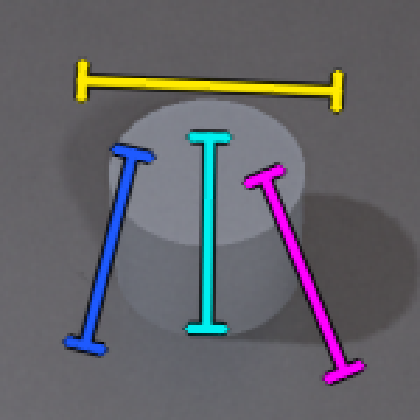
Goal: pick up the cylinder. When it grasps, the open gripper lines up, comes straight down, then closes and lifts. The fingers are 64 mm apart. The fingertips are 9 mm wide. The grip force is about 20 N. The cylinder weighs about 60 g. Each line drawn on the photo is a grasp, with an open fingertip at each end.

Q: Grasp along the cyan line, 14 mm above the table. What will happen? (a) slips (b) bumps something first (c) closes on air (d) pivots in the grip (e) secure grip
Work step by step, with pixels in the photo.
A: Open fingertips: (206, 328) and (209, 137)
Way in: clear.
The fingers overlap it by 23 mm from their tips.
Width at the pads: 48 mm
Once gripped, the pads press on it head-on.
Weight: about 60 g
Center of mass: (207, 218), 1 mm horizontally from the middle of where it's gripped
The pads can hold that.
Answer: e
